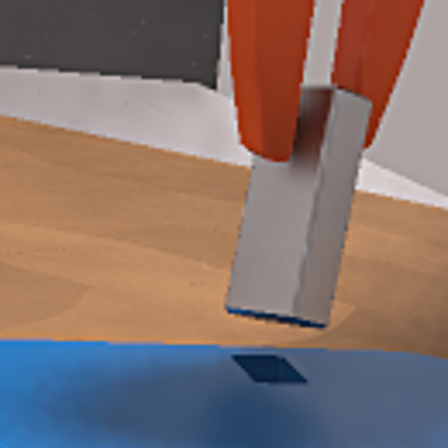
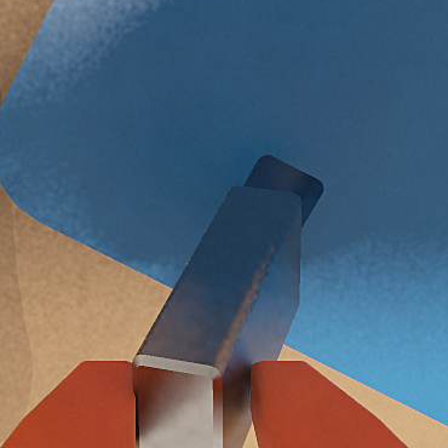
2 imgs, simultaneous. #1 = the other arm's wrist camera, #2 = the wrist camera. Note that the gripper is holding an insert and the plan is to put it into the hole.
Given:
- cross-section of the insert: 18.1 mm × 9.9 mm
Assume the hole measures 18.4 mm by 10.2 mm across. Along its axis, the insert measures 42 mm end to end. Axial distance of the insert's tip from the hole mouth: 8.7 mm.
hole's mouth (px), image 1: (269, 368)
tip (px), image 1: (274, 321)
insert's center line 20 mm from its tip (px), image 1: (296, 209)
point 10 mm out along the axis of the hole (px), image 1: (275, 314)
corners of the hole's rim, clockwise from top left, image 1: (228, 354), (282, 355), (312, 384), (255, 383)
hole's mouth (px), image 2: (263, 222)
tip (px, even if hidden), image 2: (265, 246)
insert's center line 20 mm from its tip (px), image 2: (227, 326)
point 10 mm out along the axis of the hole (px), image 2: (265, 249)
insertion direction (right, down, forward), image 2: [0.06, -0.28, 0.96]
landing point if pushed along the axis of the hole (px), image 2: (263, 222)
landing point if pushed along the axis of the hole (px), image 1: (269, 368)
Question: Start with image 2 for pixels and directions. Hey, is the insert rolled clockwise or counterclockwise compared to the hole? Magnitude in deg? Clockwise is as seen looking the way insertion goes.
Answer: 27 degrees counterclockwise
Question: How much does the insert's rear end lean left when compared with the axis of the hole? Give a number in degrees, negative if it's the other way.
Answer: 16
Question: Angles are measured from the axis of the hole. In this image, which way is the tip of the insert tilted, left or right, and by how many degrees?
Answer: Right, 16 degrees
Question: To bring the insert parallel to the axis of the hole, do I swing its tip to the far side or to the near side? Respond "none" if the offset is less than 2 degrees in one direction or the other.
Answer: far side
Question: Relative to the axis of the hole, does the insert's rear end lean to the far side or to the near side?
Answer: far side
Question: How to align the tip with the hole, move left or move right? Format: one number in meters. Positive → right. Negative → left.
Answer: 0.000
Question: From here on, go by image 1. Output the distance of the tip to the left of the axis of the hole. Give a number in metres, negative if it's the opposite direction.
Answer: 0.000
